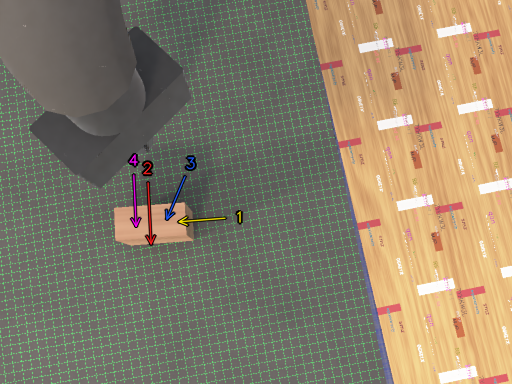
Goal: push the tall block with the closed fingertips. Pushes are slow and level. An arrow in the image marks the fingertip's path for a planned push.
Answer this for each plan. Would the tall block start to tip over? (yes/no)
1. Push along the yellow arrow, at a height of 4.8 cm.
no
